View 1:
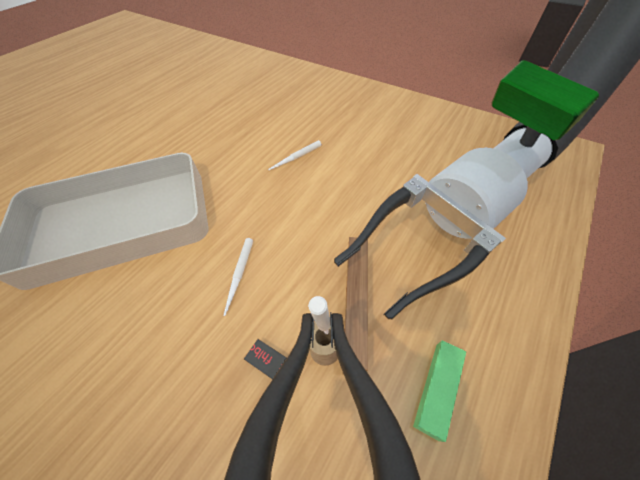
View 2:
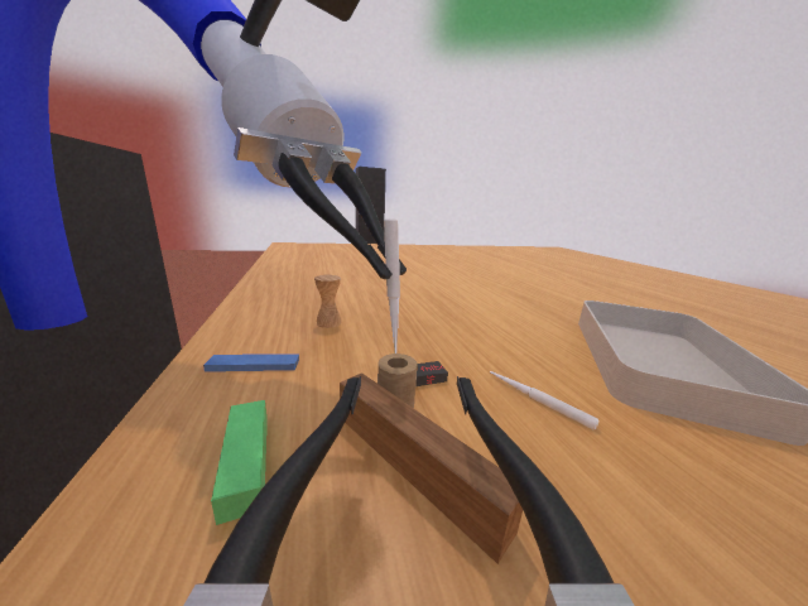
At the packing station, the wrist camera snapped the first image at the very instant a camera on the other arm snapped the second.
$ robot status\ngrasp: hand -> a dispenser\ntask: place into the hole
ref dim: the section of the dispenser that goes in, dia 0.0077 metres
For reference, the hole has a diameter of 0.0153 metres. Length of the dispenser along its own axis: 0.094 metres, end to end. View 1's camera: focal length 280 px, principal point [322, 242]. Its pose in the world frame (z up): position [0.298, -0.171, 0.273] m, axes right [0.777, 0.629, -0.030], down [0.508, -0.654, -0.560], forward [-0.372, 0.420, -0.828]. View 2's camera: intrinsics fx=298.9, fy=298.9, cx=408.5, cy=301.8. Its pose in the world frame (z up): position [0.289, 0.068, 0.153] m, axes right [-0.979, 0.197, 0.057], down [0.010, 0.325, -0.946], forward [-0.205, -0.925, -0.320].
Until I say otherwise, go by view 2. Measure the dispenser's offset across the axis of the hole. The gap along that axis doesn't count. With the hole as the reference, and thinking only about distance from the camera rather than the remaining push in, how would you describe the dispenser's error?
Closer to the camera than the target

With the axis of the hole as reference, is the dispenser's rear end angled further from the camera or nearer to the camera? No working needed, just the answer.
further

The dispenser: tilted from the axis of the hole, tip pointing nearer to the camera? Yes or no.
yes

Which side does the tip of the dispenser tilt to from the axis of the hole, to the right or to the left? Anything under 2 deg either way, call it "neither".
right

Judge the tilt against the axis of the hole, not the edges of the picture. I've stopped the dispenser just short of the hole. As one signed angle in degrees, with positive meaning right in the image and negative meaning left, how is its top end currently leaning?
-5°
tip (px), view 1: [327, 333]
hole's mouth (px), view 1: [324, 336]
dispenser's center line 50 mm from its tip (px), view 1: [323, 321]
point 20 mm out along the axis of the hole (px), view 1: [323, 329]
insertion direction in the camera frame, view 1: [0.03, 0.56, 0.83]
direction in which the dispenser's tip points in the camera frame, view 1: [0.07, 0.44, 0.90]
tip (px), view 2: [395, 352]
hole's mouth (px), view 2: [397, 362]
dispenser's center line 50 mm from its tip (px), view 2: [393, 284]
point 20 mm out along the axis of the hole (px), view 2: [399, 338]
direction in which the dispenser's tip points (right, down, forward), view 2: [0.03, 0.98, 0.21]
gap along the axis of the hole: 0.93 cm
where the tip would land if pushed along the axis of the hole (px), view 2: [395, 364]
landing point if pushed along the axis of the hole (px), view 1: [327, 336]
